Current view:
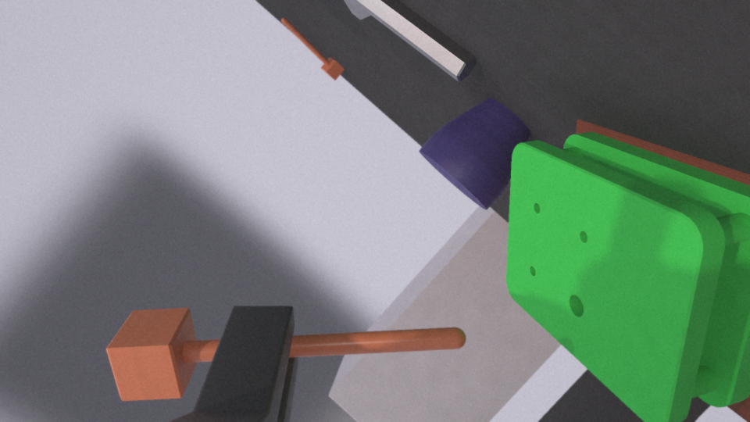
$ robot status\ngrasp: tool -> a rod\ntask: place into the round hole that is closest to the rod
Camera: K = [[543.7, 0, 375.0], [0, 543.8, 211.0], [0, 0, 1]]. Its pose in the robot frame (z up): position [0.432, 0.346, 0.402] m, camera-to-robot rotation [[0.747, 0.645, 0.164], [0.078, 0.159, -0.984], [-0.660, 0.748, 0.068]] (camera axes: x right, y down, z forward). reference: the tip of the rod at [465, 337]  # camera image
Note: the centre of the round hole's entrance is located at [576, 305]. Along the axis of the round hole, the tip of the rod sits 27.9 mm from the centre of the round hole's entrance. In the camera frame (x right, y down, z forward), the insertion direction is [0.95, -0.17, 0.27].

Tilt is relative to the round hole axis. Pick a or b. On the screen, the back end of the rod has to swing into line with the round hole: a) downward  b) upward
a
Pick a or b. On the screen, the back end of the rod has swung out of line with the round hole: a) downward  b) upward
b
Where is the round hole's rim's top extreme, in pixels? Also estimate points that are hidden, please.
[572, 295]
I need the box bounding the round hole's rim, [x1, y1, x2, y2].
[569, 295, 583, 316]
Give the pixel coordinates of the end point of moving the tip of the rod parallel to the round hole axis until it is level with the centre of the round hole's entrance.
[582, 307]
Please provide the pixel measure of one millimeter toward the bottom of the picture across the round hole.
4.7
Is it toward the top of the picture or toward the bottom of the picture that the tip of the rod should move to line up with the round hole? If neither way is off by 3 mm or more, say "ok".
ok
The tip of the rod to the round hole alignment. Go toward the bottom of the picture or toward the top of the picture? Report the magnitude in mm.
Up, 0.7 mm
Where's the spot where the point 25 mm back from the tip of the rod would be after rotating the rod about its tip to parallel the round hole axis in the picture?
[346, 368]
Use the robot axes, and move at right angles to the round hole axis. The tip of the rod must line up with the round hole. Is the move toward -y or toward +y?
-y
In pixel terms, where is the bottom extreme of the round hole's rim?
[580, 316]
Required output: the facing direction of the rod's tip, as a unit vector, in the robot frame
[0.71, 0.07, -0.70]
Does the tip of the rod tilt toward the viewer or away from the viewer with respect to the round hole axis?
Toward
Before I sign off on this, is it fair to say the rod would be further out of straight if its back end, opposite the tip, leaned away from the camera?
Yes
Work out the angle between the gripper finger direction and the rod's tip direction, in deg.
89 degrees
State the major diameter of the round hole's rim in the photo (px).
23 px
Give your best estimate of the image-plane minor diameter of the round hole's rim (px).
13 px
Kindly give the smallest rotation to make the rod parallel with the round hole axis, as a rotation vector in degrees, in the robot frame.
[-12, 4, -12]
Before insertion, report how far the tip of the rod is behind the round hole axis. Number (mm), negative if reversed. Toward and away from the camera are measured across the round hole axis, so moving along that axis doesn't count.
-2.0
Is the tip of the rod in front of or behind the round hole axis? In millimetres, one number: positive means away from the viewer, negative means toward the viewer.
-2.0
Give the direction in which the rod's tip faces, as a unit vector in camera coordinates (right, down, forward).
[1.00, -0.05, 0.00]
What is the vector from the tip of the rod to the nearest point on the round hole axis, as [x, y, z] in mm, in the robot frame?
[-0.1, -2.1, 0.5]
